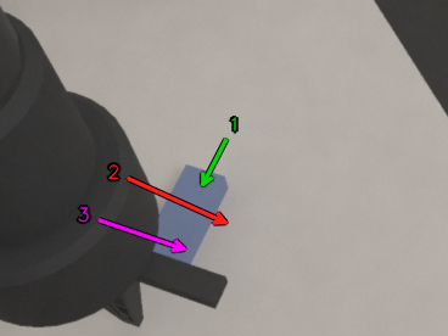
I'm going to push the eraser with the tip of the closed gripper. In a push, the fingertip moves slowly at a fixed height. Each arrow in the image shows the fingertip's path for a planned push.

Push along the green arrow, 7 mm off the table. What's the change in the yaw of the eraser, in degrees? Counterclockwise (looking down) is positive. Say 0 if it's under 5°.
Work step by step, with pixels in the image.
The push goes from (225, 140) to (202, 184).
In the image, it goes mostly down.
The center of mass is at (184, 220).
The push's line passes through the center of mass.
Pushing down, through the center of mass, slides it with almost no turn.
Answer: 0
